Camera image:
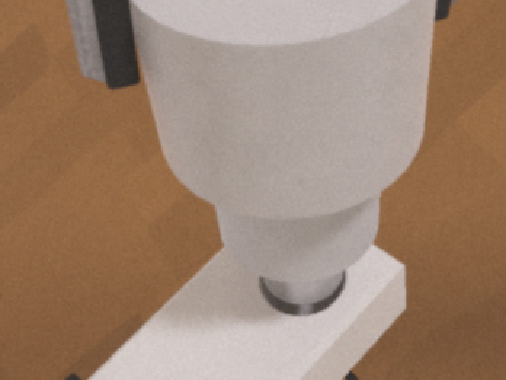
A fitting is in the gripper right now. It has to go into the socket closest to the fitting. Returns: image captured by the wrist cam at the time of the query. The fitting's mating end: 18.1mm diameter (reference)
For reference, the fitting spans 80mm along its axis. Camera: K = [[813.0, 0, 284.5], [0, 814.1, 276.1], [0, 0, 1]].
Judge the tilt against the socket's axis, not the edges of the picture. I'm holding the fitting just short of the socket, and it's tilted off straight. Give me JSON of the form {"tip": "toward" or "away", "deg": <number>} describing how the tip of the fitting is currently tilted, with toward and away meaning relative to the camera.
{"tip": "toward", "deg": 6}

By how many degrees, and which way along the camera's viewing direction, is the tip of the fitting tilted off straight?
6° toward the camera

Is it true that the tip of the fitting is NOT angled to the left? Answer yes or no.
no
